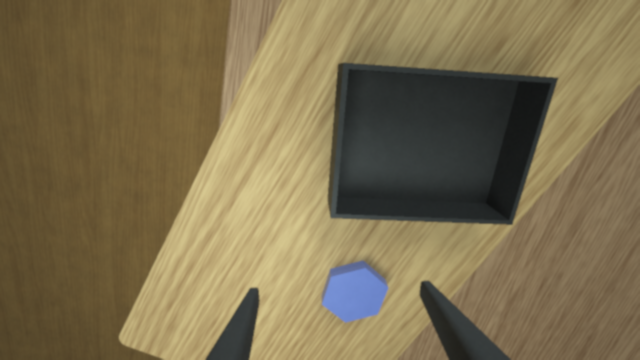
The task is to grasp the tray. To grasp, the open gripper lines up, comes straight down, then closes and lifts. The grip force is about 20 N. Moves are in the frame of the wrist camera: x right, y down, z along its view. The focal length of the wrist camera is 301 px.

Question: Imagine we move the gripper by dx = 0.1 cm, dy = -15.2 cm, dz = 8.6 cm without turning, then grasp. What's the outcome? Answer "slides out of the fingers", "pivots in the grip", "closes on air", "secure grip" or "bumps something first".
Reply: bumps something first

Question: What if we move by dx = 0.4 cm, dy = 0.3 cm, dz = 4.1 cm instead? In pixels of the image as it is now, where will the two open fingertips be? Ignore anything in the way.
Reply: (279, 275) and (405, 270)

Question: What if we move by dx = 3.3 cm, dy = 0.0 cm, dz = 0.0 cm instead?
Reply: (326, 294) and (485, 288)

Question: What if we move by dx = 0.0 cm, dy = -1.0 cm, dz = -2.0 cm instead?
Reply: (249, 288) and (434, 281)

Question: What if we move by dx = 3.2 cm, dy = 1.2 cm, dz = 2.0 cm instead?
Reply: (322, 302) and (463, 296)

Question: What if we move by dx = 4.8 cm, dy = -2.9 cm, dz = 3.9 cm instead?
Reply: (348, 225) and (474, 221)

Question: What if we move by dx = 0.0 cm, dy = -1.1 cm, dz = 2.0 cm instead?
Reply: (266, 261) and (408, 256)

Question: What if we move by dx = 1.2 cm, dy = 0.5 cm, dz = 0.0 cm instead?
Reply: (283, 303) and (443, 297)
